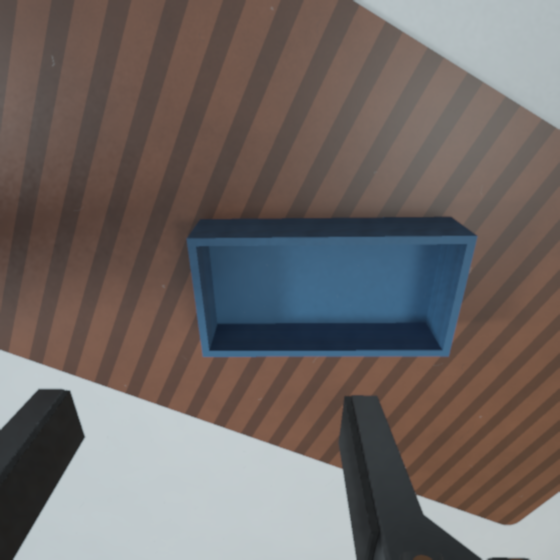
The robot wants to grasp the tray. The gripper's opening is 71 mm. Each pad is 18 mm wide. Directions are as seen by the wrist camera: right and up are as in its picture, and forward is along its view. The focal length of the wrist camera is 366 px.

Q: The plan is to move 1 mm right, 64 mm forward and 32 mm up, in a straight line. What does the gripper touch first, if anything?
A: Nothing

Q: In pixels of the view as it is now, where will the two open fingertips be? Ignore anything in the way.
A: [160, 289] and [319, 292]

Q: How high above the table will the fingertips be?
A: 52 mm
